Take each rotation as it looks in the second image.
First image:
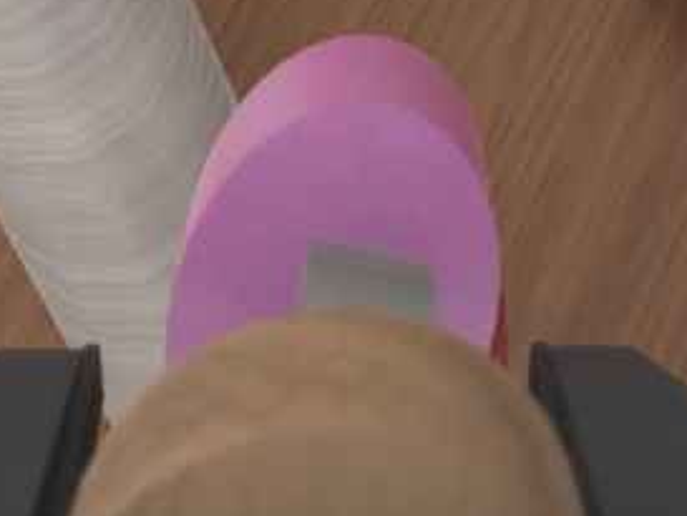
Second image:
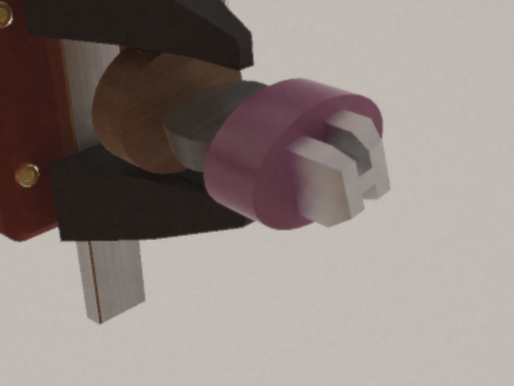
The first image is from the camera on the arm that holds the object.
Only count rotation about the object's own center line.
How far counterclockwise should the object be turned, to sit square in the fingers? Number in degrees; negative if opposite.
-14
